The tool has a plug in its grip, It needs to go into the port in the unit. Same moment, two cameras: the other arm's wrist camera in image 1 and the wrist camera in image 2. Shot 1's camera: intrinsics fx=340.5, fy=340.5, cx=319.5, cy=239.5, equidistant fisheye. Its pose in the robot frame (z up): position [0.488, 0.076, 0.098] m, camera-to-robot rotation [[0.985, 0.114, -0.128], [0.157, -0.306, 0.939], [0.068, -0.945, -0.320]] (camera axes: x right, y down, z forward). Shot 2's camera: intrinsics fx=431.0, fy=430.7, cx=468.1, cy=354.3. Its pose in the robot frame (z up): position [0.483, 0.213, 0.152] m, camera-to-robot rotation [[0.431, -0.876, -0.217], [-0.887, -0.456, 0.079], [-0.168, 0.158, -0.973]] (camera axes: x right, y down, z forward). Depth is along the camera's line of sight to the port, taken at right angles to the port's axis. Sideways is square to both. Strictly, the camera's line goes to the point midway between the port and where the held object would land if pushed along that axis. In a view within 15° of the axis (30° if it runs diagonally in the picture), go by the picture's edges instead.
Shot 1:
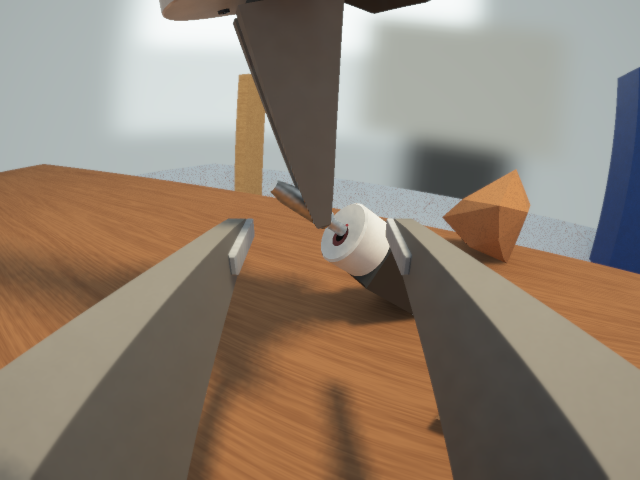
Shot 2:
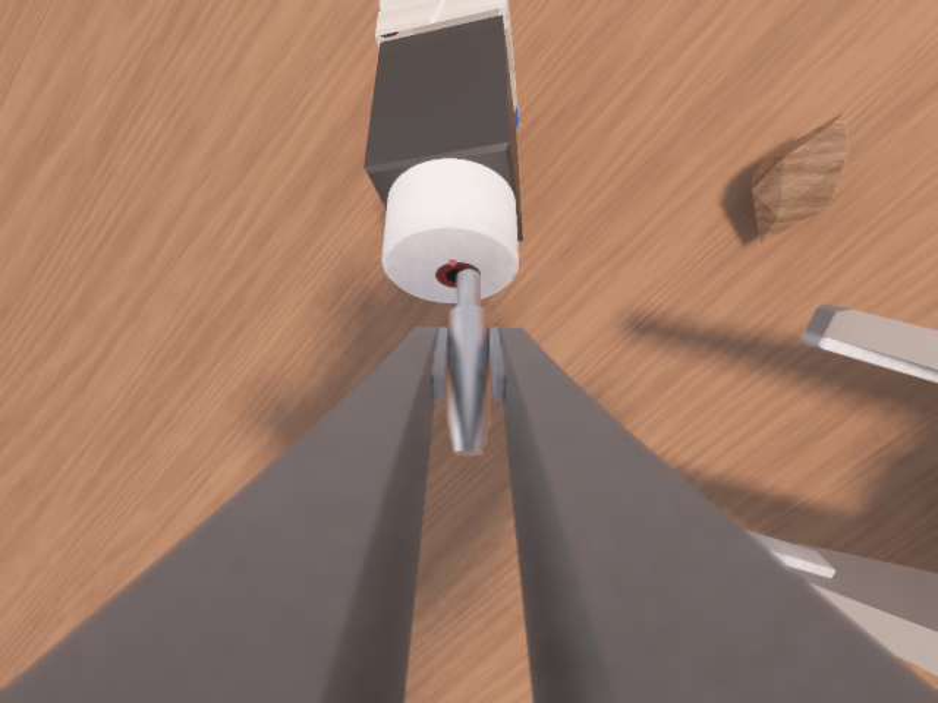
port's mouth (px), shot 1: x=340, y=235
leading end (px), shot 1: x=343, y=231
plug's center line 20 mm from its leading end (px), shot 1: x=312, y=210
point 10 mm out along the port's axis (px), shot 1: x=325, y=226
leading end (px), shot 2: x=468, y=273
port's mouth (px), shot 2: x=458, y=275
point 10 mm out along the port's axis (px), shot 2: x=457, y=312
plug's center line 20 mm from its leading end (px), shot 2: x=468, y=352
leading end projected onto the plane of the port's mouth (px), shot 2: x=468, y=267
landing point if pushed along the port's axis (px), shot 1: x=346, y=233
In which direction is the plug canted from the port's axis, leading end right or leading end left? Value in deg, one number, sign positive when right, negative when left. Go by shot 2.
0
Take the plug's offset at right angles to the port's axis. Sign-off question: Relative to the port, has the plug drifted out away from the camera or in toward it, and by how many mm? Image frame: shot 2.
In toward the camera, 3 mm
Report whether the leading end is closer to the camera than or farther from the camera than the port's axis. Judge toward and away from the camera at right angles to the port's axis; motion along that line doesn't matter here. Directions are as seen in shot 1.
closer
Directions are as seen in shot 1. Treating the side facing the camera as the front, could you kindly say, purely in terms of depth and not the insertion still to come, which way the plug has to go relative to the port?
Toward the back
